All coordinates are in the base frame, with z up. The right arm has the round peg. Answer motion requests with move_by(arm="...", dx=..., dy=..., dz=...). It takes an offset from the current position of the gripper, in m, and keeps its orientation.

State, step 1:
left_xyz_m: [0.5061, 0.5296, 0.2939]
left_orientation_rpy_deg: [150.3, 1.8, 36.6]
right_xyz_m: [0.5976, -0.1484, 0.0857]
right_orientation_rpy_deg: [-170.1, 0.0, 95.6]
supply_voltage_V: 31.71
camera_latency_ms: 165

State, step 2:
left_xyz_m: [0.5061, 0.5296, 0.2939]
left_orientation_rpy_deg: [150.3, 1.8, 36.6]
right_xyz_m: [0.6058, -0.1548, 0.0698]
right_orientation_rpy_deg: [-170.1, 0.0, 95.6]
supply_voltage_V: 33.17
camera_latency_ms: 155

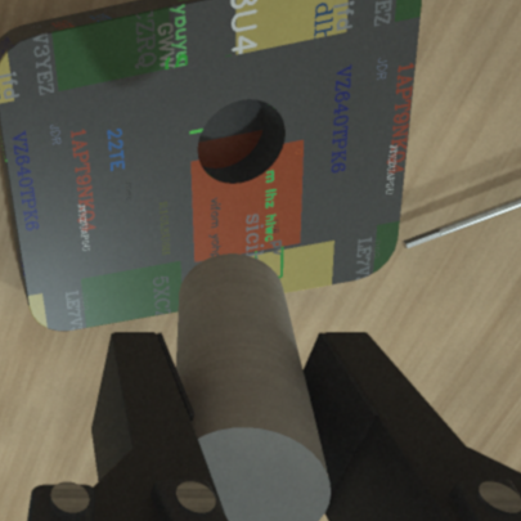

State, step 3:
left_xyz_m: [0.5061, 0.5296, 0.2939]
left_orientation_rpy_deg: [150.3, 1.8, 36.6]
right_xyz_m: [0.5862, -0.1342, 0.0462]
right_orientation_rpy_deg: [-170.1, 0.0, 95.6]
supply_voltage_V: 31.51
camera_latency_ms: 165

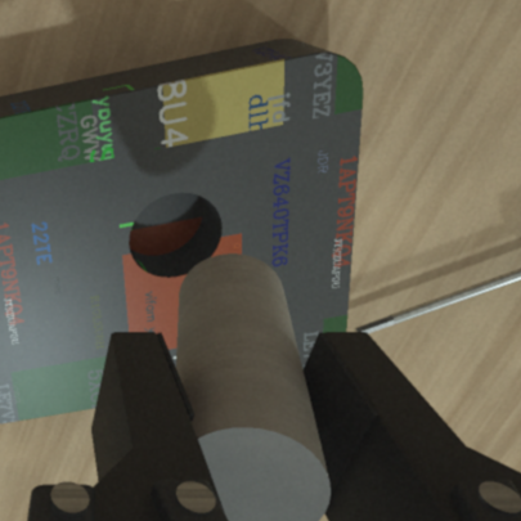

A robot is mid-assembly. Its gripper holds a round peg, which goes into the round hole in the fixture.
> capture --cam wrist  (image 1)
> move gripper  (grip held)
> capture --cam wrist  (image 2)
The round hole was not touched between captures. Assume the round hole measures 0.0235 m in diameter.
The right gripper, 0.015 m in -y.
move_by(arm="right", dx=0.0000, dy=-0.0150, dz=0.0000)
